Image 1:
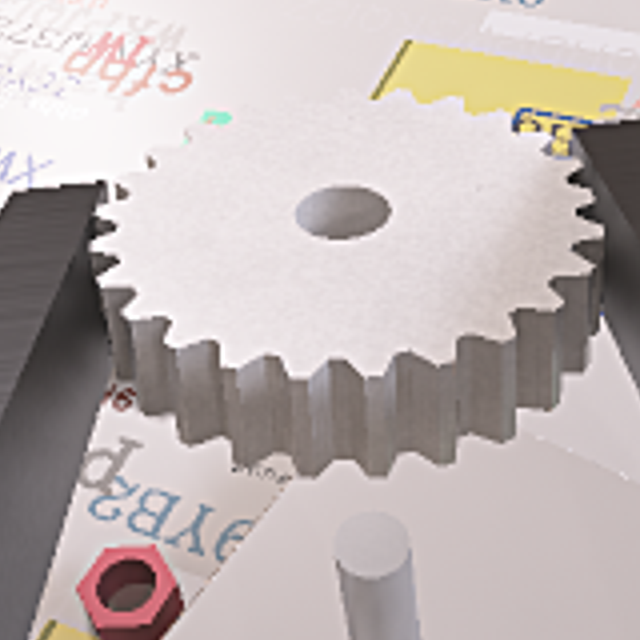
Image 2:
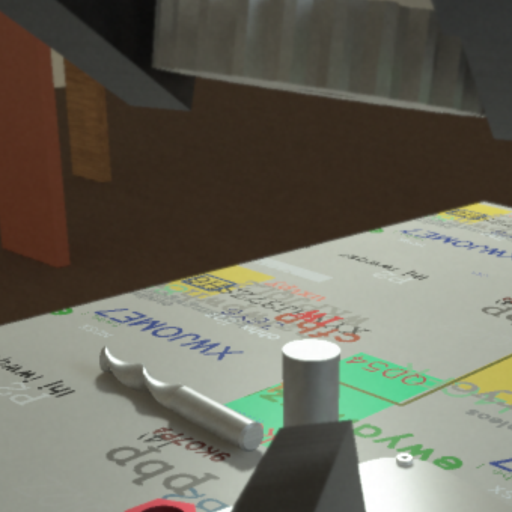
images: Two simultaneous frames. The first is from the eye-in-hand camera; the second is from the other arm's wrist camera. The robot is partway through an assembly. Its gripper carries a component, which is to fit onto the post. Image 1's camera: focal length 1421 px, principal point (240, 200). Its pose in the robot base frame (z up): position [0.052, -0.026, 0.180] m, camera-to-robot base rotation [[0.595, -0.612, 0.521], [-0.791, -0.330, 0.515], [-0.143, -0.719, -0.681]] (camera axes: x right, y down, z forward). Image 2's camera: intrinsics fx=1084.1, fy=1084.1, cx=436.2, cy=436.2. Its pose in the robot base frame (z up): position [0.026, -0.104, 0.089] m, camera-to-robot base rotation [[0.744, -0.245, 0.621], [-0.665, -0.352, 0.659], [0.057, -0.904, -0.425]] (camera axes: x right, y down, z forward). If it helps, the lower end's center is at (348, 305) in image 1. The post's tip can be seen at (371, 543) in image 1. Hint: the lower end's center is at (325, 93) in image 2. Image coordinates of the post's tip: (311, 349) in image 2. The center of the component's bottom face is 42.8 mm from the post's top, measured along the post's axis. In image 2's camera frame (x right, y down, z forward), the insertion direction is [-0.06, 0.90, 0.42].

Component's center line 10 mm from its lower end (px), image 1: (344, 231)
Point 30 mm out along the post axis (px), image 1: (350, 399)
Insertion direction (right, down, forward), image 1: [0.14, 0.72, 0.68]
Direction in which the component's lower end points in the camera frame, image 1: [0.09, 0.83, 0.54]
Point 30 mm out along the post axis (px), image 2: (312, 176)
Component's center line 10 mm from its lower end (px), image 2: (332, 27)
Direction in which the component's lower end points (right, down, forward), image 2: [-0.14, 0.95, 0.27]
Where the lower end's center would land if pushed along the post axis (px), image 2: (322, 345)
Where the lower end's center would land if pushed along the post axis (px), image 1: (378, 524)
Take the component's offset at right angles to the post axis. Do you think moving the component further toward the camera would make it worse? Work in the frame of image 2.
No
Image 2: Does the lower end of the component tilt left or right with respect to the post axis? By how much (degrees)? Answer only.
5.6° left
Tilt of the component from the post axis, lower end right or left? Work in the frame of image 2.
Left
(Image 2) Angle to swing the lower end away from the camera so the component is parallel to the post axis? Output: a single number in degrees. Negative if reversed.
9.1
